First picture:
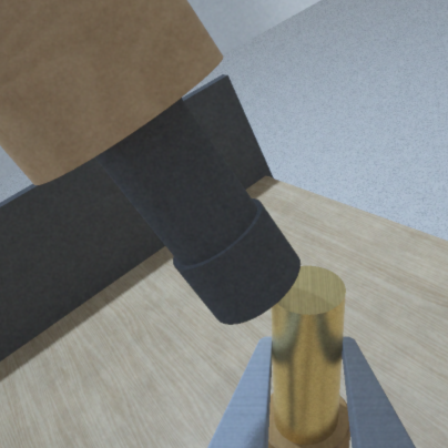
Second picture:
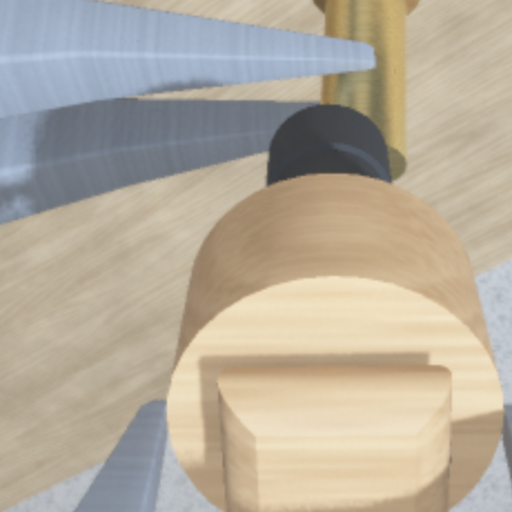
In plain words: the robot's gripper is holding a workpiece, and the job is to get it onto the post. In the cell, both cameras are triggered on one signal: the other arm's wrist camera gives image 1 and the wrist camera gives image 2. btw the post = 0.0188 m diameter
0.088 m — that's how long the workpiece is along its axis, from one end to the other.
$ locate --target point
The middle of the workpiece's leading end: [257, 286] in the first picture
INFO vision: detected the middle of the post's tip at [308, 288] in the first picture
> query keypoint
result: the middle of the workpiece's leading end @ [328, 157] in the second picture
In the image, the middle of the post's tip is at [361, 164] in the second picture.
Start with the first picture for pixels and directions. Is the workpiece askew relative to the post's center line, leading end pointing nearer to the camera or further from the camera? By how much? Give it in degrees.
nearer, 4.5 degrees
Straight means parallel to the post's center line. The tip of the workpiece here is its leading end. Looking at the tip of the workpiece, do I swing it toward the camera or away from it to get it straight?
Away
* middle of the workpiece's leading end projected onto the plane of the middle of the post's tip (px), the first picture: [258, 306]
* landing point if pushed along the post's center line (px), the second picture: [329, 132]
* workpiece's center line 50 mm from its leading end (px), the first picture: [125, 109]
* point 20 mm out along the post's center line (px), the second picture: [359, 250]
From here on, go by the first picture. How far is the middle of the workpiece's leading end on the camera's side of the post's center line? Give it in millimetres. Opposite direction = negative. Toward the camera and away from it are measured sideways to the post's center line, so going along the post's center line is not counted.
6.3
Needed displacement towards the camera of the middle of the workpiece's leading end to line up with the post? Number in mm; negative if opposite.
-6.3
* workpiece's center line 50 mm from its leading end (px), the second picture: [332, 305]
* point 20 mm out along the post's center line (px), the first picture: [309, 221]
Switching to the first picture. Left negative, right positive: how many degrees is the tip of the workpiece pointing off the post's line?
30.6°
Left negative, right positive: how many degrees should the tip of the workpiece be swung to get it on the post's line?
-30.6°
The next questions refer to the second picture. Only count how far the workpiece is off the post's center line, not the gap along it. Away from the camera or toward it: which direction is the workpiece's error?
Toward the camera.
